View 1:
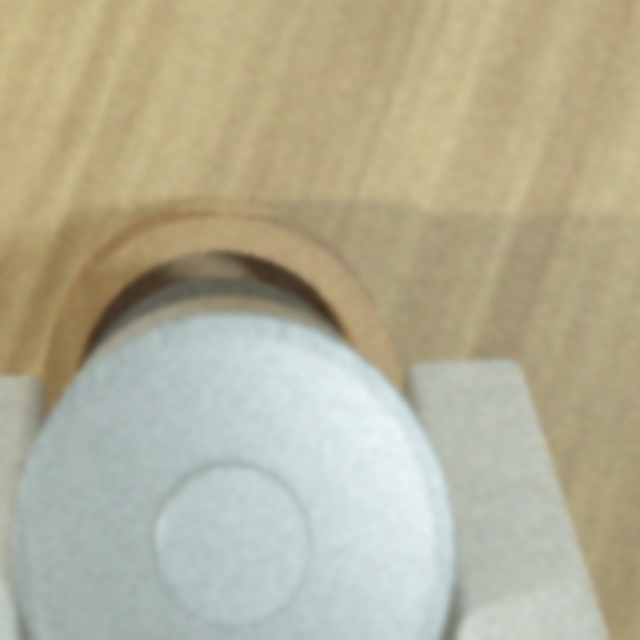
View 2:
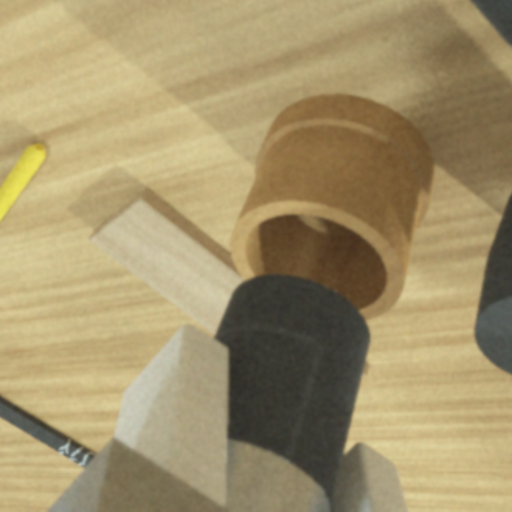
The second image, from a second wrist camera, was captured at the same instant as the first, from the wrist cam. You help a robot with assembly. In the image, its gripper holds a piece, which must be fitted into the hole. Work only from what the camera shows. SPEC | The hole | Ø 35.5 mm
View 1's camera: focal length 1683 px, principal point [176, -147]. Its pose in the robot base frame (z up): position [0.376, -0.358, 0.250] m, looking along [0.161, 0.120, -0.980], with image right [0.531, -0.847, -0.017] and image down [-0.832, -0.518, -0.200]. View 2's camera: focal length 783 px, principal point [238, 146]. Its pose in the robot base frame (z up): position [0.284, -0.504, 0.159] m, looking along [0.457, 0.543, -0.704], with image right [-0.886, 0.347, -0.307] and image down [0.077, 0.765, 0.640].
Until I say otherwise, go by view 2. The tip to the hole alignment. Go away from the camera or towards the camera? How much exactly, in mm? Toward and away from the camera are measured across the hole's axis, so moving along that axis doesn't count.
Away, 1.0 mm
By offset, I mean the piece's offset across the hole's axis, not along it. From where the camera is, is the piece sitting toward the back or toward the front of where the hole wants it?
front
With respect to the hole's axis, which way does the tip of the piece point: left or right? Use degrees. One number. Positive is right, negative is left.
0
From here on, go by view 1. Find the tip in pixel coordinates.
[222, 430]
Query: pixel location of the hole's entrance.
[220, 401]
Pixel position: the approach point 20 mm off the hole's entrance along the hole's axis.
[221, 423]
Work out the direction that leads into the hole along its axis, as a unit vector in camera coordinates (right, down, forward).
[0.02, 0.20, 0.98]
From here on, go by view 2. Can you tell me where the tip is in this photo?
[298, 322]
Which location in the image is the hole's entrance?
[314, 266]
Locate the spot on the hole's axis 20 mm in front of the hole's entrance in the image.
[293, 332]
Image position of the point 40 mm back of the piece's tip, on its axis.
[244, 489]
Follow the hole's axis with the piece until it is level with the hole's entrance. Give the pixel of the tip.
[317, 264]
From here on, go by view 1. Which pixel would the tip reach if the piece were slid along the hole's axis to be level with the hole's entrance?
[220, 410]
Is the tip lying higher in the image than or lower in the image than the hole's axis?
Lower
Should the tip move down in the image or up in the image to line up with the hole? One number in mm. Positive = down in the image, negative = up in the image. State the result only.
-1.1
